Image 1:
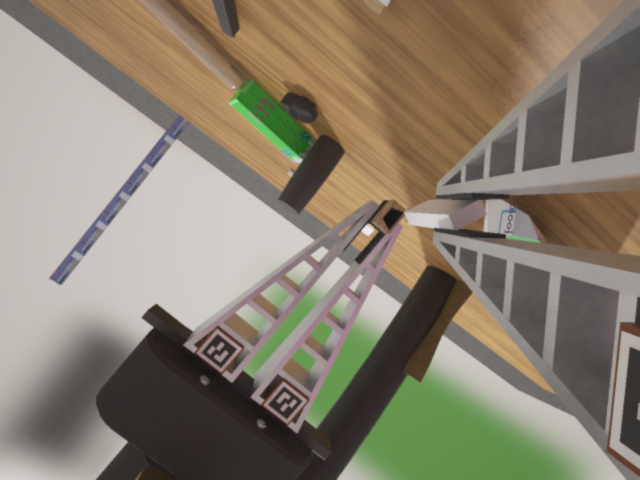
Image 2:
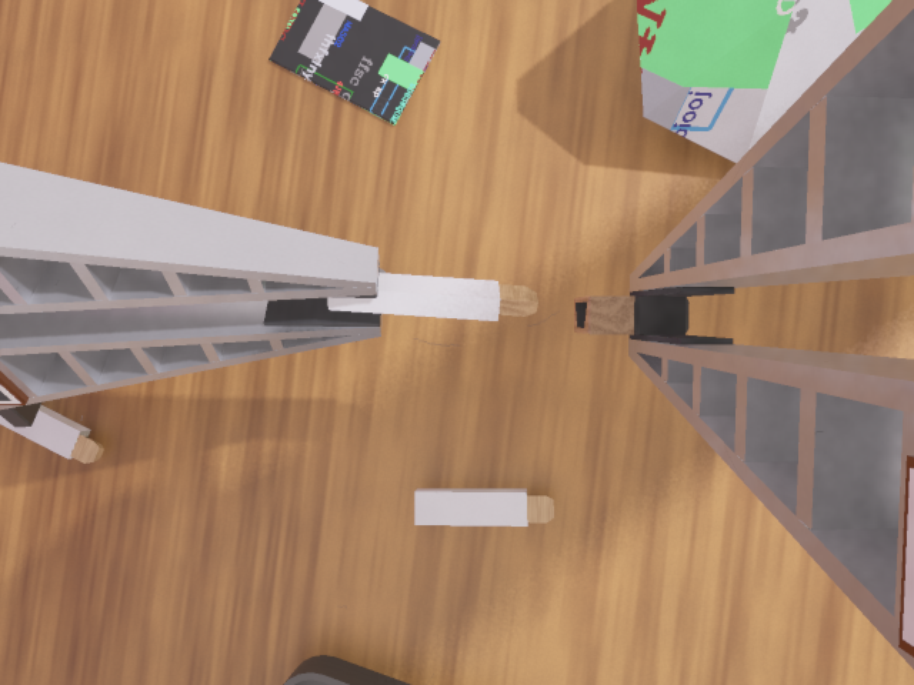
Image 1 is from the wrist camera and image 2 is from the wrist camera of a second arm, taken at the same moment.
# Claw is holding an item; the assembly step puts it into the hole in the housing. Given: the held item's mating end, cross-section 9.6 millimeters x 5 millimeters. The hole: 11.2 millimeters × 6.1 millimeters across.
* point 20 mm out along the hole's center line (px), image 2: (497, 314)
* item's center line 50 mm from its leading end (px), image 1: (467, 214)
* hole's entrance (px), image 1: (391, 217)
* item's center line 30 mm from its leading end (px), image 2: (415, 295)
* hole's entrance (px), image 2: (580, 315)
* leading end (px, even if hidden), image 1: (410, 211)

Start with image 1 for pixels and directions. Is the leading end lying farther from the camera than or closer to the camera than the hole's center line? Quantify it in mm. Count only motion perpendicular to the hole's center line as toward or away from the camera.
farther, 6 mm

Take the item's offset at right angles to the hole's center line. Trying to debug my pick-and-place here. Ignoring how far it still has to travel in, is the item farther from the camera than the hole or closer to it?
Farther

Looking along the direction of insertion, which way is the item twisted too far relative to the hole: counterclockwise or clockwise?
clockwise

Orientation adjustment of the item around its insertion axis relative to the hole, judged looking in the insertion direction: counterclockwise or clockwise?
counterclockwise

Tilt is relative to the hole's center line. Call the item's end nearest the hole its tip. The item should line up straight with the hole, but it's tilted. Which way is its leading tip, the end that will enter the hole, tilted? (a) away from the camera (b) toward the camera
b

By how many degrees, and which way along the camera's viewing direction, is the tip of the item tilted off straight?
4° toward the camera
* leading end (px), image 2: (536, 303)
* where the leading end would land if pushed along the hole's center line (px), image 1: (404, 211)
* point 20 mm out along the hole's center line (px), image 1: (403, 218)
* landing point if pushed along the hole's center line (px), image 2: (574, 303)

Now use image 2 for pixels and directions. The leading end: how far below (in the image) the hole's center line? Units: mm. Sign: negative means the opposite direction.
-3

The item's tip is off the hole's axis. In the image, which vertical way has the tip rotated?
Down

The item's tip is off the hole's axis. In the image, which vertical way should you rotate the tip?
Up
